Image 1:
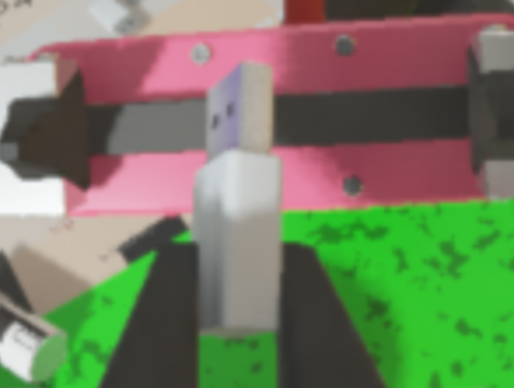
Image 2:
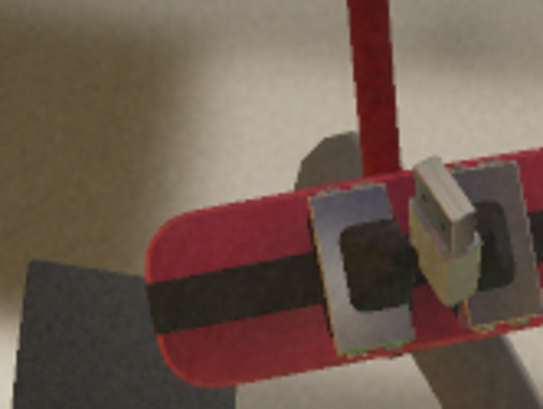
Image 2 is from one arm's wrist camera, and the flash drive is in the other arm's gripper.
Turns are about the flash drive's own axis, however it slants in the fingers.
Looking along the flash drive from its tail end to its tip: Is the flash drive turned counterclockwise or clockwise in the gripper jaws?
Clockwise
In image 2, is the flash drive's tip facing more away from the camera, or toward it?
Toward
